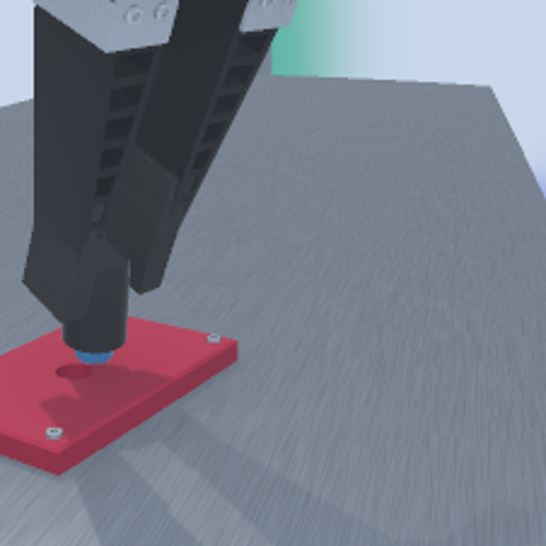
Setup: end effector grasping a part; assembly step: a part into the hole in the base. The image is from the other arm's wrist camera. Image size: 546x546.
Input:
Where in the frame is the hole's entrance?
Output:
[74, 371]

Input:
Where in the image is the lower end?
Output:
[93, 354]

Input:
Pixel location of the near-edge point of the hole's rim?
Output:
[74, 379]

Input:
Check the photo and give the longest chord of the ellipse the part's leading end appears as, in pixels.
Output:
37 px

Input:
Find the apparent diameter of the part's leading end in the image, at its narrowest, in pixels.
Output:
19 px

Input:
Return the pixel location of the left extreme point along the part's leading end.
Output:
[75, 354]

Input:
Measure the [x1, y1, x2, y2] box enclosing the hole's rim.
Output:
[54, 363, 94, 379]

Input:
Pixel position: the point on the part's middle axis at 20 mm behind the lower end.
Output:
[95, 292]

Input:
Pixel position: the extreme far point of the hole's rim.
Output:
[74, 363]

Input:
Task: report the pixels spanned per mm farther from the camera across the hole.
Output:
1.4

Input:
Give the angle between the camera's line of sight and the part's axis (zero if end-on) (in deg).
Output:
58°

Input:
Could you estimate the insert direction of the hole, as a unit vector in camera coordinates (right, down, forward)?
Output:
[0.05, 0.94, 0.34]

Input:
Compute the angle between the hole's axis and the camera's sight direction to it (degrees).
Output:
67°

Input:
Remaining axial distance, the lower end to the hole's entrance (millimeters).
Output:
4 mm

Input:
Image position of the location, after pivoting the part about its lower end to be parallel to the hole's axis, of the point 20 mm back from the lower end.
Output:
[91, 287]

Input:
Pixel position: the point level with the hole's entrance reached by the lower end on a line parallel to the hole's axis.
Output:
[94, 366]

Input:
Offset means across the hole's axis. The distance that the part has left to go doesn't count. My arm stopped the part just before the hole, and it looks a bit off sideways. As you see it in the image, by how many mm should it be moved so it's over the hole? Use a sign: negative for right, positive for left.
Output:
+6 mm

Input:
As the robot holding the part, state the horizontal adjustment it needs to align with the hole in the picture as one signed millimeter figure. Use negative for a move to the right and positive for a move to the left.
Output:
+6 mm

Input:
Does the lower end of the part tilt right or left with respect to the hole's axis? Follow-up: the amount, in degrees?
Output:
Left, 3°

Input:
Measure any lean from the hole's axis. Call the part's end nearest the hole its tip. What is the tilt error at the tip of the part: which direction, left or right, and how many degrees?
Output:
Left, 3°

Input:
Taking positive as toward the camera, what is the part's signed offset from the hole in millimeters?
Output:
-3 mm

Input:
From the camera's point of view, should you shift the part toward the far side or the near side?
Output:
The near side

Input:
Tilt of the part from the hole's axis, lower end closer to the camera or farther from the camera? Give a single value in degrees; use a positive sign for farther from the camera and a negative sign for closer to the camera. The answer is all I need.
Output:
10
